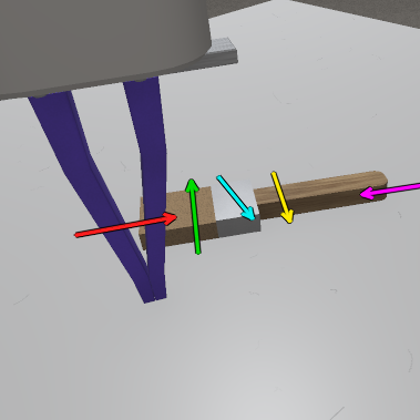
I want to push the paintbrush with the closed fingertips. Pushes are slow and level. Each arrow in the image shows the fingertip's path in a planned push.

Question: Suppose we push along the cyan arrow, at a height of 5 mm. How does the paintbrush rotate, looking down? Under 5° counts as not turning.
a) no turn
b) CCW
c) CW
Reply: b
